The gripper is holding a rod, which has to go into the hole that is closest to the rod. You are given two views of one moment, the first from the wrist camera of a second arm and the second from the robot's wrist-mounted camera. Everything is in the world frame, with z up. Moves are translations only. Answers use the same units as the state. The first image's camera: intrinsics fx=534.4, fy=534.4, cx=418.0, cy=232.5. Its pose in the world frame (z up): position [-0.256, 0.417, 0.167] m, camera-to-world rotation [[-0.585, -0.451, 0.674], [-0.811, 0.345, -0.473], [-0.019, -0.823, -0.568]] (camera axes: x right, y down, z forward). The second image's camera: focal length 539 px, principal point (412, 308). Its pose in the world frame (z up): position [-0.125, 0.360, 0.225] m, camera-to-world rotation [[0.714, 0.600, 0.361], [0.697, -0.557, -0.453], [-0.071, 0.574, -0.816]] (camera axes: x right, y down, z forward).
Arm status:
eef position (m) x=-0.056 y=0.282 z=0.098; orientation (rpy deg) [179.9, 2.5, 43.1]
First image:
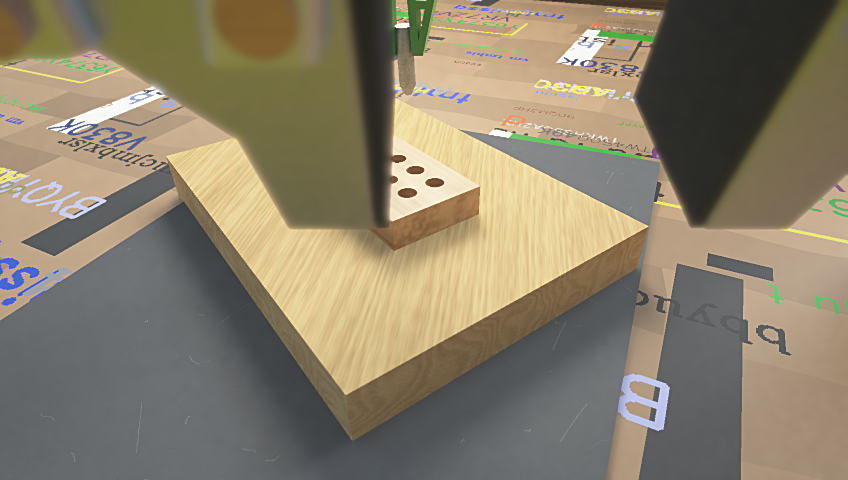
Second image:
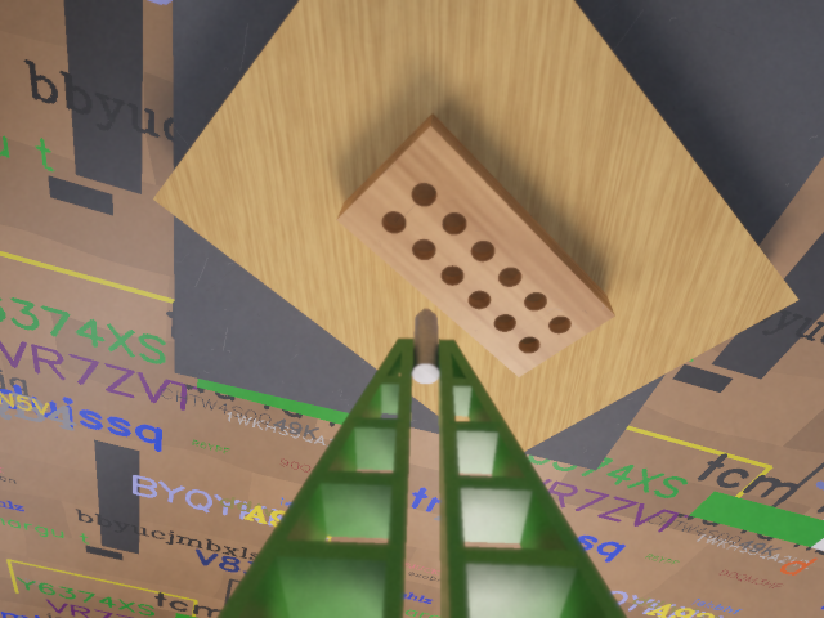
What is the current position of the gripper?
x=-0.056 y=0.282 z=0.098
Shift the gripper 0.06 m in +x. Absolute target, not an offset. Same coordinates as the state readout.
x=0.004 y=0.282 z=0.098
